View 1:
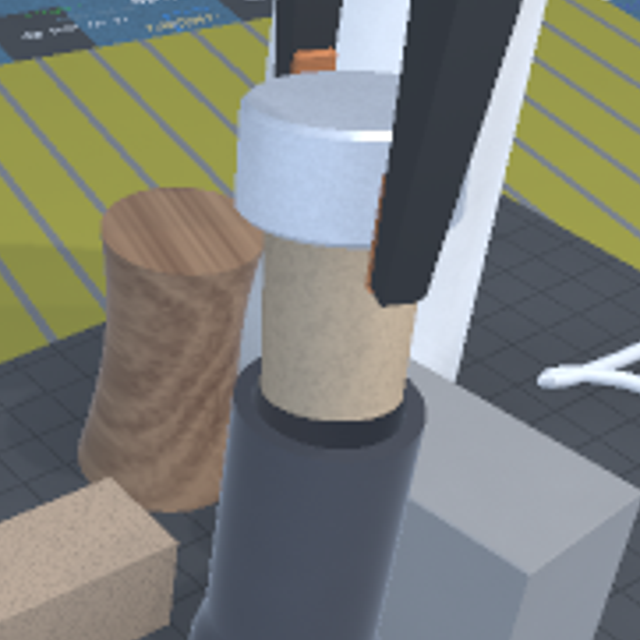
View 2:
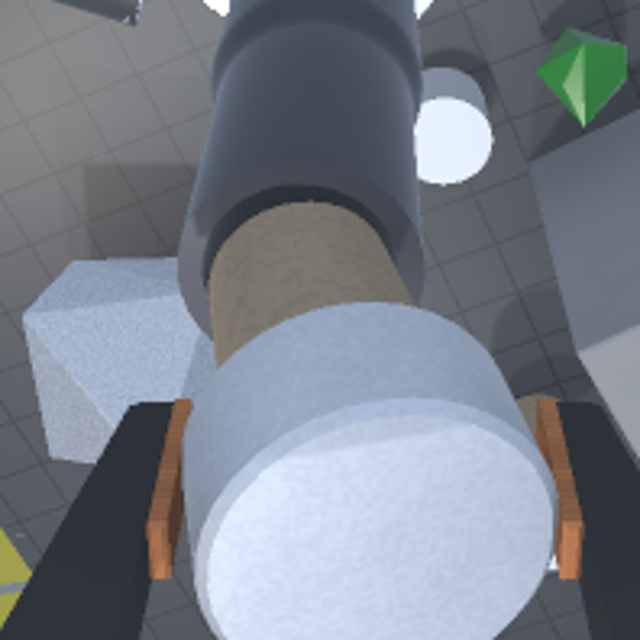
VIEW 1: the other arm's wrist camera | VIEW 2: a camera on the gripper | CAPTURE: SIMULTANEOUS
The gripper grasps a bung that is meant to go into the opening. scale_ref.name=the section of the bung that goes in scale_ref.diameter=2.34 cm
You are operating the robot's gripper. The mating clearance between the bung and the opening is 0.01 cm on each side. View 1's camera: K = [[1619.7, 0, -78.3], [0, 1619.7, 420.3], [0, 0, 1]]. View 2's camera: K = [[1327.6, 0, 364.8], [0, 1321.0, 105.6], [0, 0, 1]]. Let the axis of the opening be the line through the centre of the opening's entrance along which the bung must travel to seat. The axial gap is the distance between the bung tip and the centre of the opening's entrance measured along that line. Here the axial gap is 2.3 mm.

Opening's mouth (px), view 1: (329, 401)
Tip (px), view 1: (331, 389)
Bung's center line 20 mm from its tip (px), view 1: (341, 270)
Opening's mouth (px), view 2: (301, 272)
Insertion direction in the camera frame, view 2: [0.00, -0.40, 0.92]
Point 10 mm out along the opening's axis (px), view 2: (297, 317)
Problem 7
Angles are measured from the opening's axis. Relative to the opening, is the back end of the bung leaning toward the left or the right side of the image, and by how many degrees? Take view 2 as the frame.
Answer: Toward the right side, 12 degrees
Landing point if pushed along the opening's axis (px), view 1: (328, 401)
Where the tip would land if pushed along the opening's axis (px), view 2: (301, 271)
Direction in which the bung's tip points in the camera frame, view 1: [0.03, 0.89, 0.46]
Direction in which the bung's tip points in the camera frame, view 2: [-0.20, -0.41, 0.89]
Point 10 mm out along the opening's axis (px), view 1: (338, 349)
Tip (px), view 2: (300, 282)
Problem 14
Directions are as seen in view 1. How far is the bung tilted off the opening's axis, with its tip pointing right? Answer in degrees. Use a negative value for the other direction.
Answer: 4
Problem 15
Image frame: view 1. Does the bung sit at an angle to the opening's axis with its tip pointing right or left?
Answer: Right
